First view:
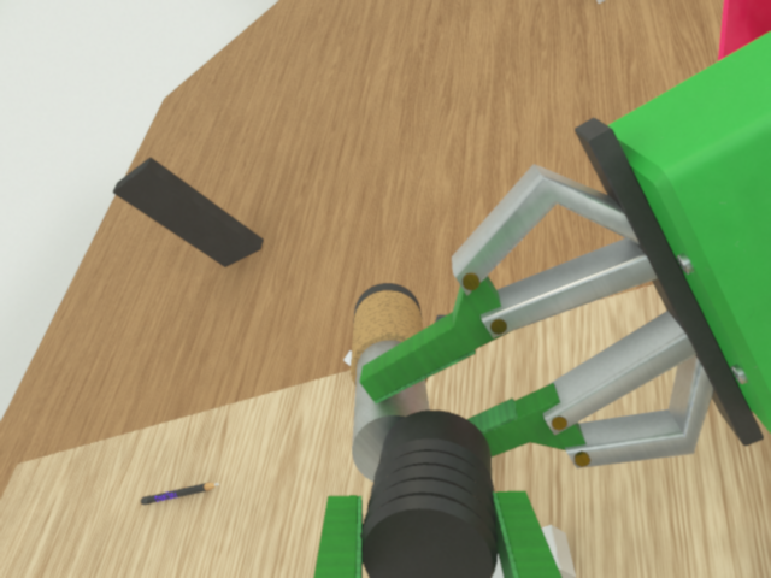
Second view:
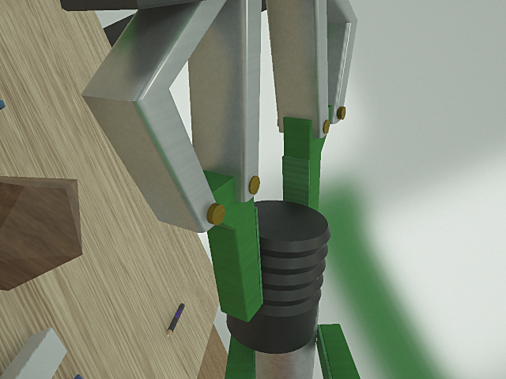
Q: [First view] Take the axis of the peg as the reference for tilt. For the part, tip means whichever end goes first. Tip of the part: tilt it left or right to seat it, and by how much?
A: Left by 8°
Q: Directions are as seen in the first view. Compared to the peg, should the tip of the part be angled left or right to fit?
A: Left.
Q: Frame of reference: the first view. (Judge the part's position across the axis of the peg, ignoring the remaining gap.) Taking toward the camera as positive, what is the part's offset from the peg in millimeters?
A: -1.3 mm
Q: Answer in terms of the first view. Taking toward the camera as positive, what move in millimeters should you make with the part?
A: 1.3 mm
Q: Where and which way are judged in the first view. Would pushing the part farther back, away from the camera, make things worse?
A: Yes
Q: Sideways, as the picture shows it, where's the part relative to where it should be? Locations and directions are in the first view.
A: Too far right
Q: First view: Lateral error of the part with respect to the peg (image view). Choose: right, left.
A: Right
